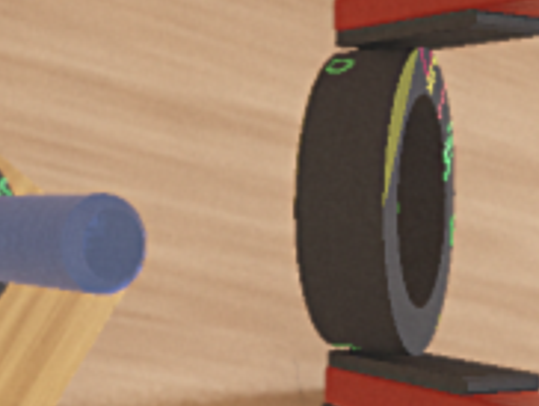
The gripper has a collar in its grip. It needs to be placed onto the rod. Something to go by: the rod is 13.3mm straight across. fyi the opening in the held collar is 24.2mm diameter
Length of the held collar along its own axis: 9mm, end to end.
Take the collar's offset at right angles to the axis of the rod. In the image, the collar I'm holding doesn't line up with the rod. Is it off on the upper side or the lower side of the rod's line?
upper

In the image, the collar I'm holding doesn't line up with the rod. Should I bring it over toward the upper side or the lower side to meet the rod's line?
lower

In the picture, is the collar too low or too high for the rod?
It's too high in the picture.

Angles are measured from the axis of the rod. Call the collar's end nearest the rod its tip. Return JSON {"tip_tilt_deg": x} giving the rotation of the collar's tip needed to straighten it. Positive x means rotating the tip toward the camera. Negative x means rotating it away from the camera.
{"tip_tilt_deg": -29}

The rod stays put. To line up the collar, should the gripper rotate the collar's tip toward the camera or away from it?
Rotate the tip 29° away from the camera.

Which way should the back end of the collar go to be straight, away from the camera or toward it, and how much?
Toward the camera, 29 degrees.

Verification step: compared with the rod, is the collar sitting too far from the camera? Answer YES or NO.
YES
